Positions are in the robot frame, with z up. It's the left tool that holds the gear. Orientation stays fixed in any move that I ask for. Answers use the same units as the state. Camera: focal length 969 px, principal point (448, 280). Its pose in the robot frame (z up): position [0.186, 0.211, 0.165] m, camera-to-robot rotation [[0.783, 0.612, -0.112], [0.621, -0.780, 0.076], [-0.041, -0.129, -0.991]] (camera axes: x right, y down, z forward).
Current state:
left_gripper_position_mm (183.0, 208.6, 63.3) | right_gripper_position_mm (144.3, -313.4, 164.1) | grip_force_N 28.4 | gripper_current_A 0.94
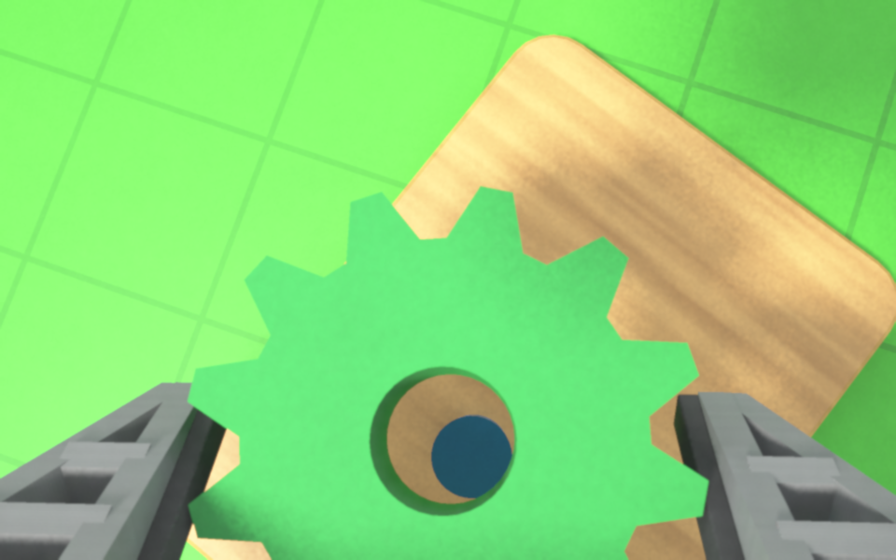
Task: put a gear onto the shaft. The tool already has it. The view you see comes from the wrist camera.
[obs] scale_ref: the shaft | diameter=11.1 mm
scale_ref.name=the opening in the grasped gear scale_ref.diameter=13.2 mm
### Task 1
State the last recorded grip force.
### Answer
28.4 N

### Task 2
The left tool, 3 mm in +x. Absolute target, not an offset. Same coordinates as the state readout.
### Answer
(186.0, 208.6, 63.3)
